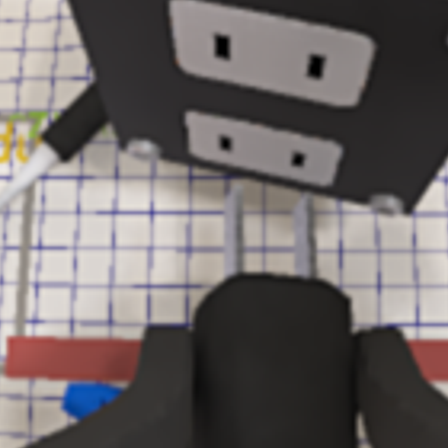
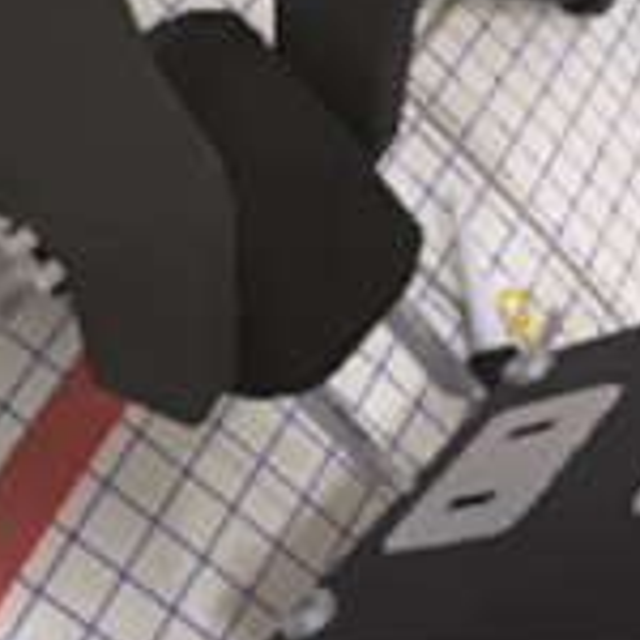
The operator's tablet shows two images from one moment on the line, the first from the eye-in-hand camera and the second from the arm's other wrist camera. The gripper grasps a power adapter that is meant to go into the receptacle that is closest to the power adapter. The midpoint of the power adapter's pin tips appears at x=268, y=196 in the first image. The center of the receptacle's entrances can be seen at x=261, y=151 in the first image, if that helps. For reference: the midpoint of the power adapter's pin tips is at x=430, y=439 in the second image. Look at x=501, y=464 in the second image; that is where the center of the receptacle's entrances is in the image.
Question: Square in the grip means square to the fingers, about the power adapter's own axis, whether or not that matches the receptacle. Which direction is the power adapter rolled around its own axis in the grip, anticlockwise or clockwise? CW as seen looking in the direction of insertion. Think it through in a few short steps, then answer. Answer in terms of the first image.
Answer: Across its tip, its midline runs from x=229, y=190 to x=306, y=201
Square in the fingers, that would run from x=227, y=196 to x=309, y=196
So it's rolled about 15° clockwise
Answer: clockwise

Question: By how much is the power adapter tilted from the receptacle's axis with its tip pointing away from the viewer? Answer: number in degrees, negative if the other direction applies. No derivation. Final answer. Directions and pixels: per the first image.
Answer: 11

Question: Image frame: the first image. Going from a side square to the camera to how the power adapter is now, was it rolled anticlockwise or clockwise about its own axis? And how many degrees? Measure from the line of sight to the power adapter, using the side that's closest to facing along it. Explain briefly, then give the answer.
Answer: Across its tip, its midline runs from x=229, y=190 to x=306, y=201
Square to the camera, that would run from x=227, y=197 to x=309, y=195
So it's rolled about 20° clockwise
Answer: clockwise, 20 degrees

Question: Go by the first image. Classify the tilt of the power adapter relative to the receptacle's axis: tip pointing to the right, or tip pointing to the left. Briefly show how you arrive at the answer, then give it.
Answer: Tip at x=268, y=196
30 mm back along its center line: x=272, y=363
If it were straight, that would be at x=227, y=365
The difference has a component of 42.6 px to the right
At about 6.18 px/mm, that's 42.6 / 6.18 = 6.9 mm
Its back end leans asin(6.9 / 30) = 13° that way, so its tip points to the left
Answer: left

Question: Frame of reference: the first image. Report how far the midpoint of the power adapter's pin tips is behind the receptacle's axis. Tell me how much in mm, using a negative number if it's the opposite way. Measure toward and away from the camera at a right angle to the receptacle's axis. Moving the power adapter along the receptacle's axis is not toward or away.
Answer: 4.1

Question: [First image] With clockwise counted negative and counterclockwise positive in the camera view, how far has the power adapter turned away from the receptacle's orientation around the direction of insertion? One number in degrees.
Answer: -16°

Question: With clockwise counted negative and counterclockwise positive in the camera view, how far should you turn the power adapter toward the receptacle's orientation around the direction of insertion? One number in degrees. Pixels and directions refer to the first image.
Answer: +16°
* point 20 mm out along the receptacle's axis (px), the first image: x=234, y=262
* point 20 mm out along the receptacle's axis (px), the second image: x=394, y=309
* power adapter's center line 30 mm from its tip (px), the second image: x=248, y=236
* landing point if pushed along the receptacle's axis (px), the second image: x=462, y=485
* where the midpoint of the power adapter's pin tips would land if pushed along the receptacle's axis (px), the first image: x=276, y=163
